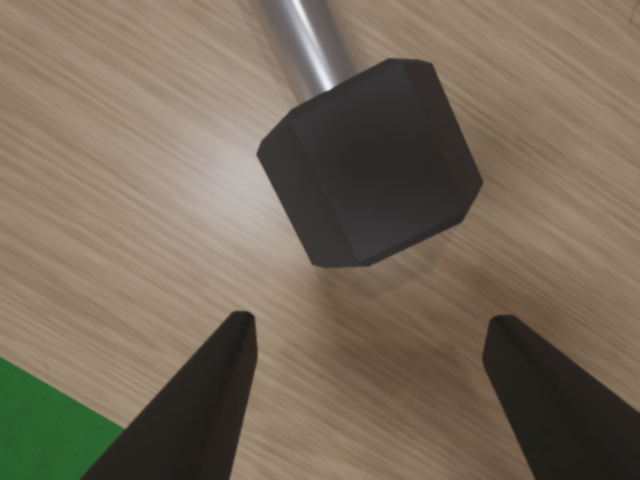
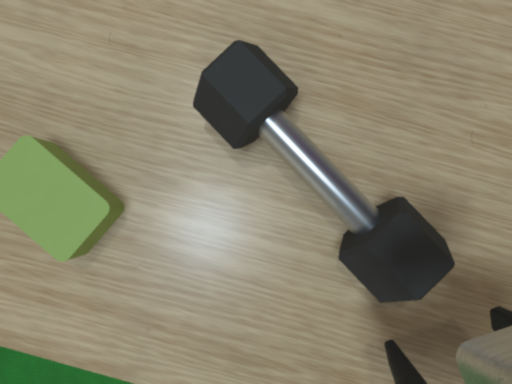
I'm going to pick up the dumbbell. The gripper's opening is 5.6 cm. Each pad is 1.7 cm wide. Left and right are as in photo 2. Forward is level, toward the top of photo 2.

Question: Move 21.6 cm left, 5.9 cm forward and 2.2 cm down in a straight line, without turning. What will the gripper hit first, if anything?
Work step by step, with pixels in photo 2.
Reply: Path of the gripper's tip: (442, 334) to (80, 225)
Height above the table: 6.8 cm to 4.6 cm
Nothing is in the way.
Answer: Nothing
